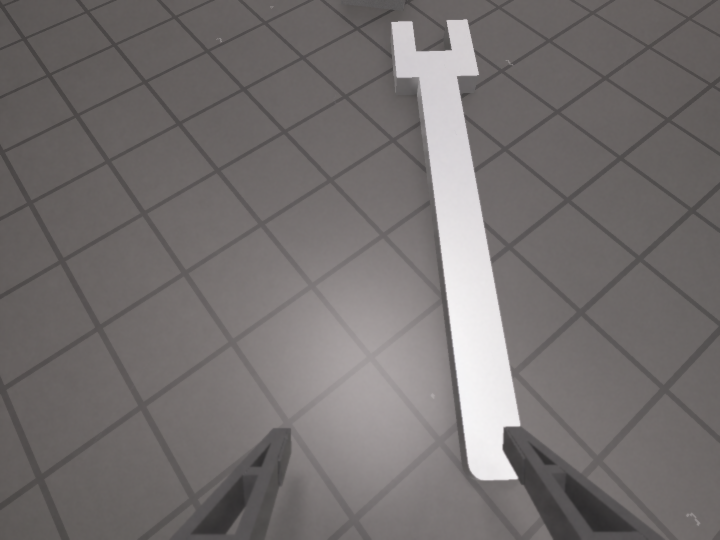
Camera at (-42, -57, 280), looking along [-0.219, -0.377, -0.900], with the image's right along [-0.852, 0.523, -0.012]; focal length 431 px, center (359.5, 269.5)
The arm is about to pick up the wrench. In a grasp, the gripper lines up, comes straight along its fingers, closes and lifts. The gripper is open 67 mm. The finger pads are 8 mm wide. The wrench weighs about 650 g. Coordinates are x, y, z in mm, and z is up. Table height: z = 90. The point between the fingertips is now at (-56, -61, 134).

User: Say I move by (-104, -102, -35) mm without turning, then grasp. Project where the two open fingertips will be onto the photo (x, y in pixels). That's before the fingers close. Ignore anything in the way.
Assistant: (385, 161) and (511, 160)

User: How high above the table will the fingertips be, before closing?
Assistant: 9 mm

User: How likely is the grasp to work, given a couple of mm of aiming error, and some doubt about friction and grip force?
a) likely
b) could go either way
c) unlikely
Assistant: a

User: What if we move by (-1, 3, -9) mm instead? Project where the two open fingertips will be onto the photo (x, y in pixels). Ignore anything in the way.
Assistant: (302, 448) and (502, 446)

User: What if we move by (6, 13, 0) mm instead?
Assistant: (292, 491) and (513, 489)

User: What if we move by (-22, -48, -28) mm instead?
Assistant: (294, 315) and (450, 313)

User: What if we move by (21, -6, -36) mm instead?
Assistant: (249, 462) and (421, 461)

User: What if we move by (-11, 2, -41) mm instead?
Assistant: (332, 439) and (497, 437)
